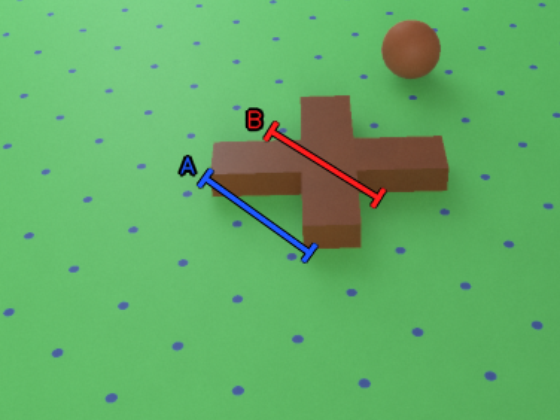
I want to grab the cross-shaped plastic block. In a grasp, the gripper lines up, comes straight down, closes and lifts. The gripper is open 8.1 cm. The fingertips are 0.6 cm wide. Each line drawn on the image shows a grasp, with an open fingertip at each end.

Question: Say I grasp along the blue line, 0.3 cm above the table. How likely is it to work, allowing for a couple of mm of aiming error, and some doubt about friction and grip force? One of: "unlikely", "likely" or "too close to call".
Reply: unlikely
